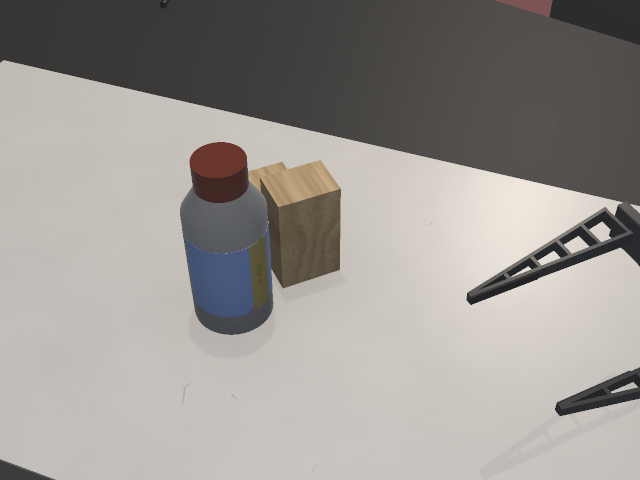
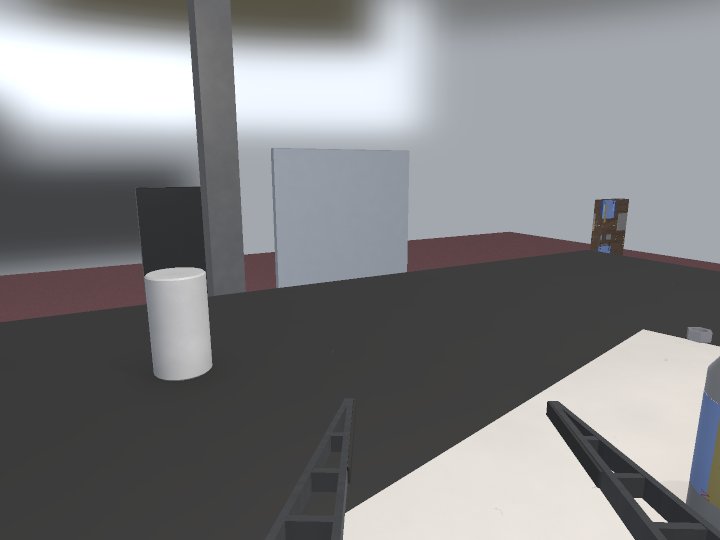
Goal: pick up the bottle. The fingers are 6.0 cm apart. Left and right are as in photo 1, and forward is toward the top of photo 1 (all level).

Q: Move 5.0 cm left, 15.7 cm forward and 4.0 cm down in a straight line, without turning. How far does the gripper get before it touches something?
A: All the way
